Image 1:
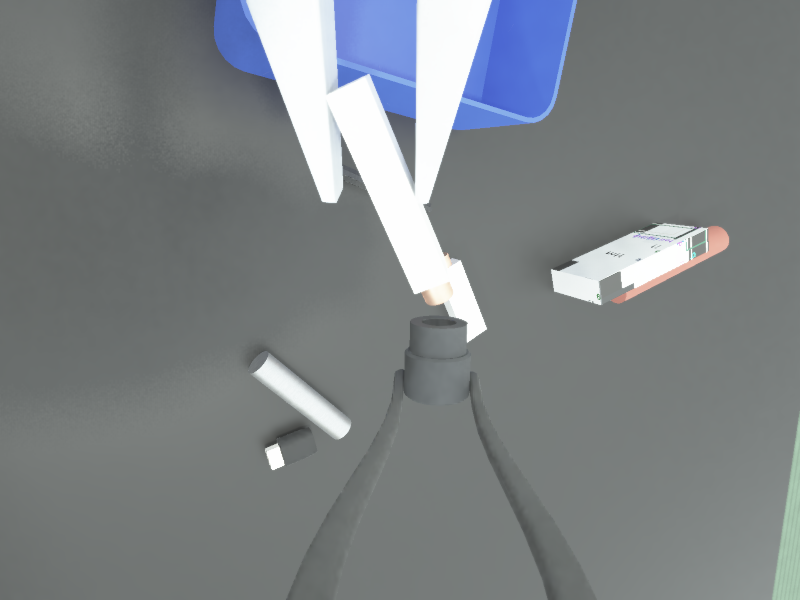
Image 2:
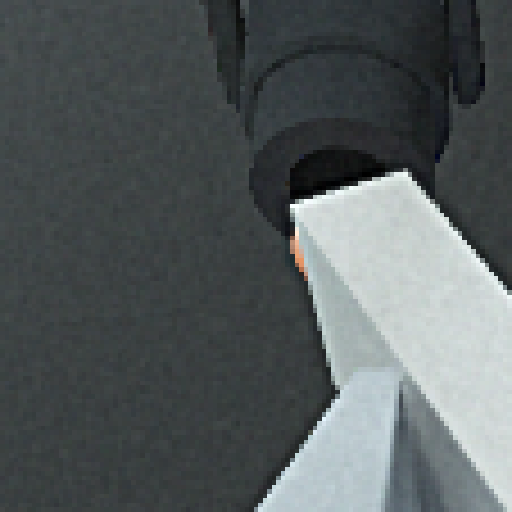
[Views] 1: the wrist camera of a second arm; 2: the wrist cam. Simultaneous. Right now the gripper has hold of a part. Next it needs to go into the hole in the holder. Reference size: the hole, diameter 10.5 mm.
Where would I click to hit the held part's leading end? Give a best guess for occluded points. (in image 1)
(440, 297)
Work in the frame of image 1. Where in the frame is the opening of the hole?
(438, 321)
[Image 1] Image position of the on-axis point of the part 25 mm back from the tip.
(409, 225)
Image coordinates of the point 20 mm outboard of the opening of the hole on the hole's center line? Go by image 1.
(441, 258)
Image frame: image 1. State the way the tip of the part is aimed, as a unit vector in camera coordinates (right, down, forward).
[0.39, 0.83, 0.41]
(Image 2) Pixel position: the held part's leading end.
(338, 239)
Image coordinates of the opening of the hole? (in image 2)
(343, 189)
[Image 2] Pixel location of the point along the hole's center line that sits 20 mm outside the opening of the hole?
(336, 346)
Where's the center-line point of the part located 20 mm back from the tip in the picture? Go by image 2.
(414, 342)
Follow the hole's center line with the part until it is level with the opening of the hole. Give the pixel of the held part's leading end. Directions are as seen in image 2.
(341, 178)
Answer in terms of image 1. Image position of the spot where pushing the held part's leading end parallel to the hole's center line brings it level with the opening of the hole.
(439, 322)
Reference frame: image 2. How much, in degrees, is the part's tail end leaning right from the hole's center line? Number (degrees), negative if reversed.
20
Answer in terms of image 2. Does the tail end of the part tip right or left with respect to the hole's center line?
right
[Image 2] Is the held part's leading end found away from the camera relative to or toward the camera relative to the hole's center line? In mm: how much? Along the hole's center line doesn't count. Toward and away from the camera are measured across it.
toward, 1 mm
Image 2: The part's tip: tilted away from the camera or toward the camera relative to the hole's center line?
away
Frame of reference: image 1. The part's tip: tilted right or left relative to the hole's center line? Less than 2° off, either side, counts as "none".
right
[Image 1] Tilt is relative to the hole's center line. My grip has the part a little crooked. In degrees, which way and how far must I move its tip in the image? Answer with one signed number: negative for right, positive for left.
23°
